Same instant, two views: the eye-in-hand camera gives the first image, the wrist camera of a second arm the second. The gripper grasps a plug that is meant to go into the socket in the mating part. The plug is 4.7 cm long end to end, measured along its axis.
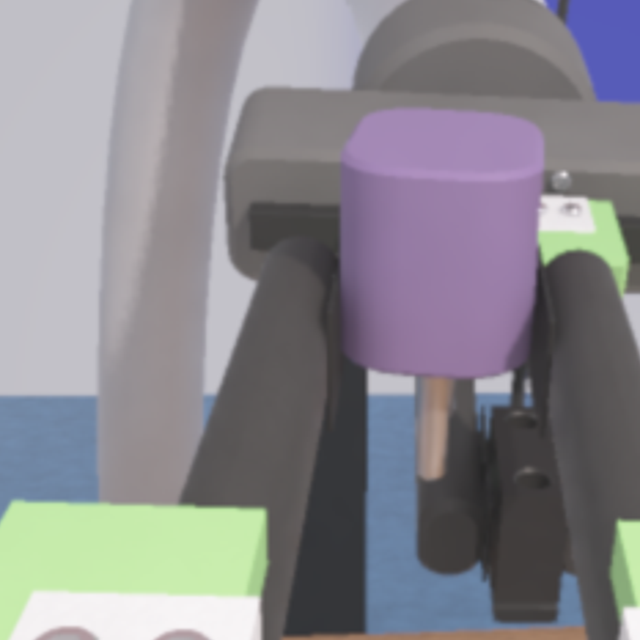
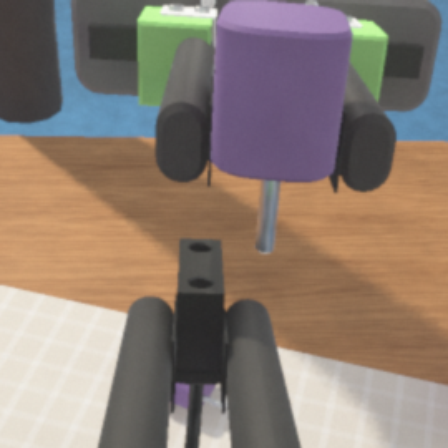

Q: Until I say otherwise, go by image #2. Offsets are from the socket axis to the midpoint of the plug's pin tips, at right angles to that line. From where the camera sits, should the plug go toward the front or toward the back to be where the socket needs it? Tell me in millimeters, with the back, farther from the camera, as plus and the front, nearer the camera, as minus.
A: -8.8 mm
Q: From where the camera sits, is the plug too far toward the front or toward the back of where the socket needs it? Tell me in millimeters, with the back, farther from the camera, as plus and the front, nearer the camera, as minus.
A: +8.8 mm
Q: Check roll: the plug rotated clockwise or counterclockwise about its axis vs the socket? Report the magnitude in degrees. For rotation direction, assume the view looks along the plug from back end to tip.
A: Clockwise, 5.7 deg
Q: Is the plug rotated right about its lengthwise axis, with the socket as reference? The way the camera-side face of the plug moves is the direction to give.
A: No
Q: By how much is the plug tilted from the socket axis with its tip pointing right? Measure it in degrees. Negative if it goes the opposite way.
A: -0.5
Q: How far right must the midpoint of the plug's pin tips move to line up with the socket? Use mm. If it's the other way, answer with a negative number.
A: -14.7
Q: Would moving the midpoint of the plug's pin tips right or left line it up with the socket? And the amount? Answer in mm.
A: Left, 14.7 mm
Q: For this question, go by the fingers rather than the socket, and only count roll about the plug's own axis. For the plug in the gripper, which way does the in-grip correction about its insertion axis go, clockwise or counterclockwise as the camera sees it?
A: counterclockwise
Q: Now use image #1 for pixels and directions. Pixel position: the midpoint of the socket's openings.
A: [528, 448]
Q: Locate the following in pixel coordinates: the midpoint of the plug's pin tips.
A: [435, 443]
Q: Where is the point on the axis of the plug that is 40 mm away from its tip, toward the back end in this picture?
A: [444, 186]
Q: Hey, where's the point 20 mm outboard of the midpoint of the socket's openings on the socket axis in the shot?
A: [537, 334]
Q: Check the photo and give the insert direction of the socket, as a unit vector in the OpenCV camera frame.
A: [-0.06, 0.88, 0.47]
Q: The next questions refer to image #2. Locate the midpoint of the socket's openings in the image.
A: [200, 264]
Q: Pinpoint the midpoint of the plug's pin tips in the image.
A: [265, 233]
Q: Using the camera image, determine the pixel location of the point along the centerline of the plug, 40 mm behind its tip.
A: [282, 51]
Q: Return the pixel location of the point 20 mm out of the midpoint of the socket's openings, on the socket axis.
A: [203, 178]
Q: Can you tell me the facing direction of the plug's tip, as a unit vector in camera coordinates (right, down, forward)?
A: [-0.07, 0.81, 0.59]
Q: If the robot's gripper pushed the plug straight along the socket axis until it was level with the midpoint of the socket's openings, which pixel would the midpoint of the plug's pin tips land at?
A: [263, 252]
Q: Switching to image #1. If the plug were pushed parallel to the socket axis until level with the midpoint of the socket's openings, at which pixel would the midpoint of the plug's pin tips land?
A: [434, 471]
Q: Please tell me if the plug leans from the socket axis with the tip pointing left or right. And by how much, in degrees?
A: Right, 0.5 deg
